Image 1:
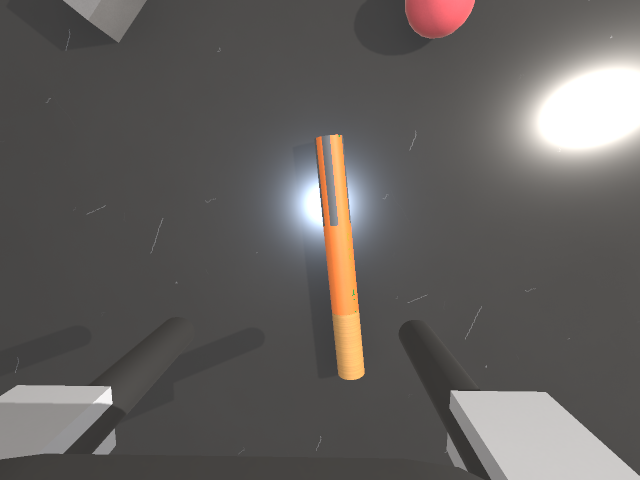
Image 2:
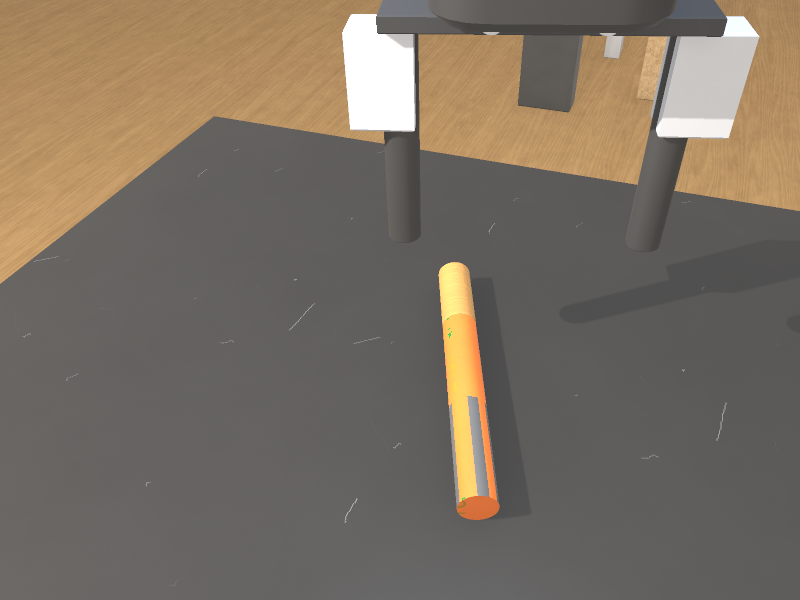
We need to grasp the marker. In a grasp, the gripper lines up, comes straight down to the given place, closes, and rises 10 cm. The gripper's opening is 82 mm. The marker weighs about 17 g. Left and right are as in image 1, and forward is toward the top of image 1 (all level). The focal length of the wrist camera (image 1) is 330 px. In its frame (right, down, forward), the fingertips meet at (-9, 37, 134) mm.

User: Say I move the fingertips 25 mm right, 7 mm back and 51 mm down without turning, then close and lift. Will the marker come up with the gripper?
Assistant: No
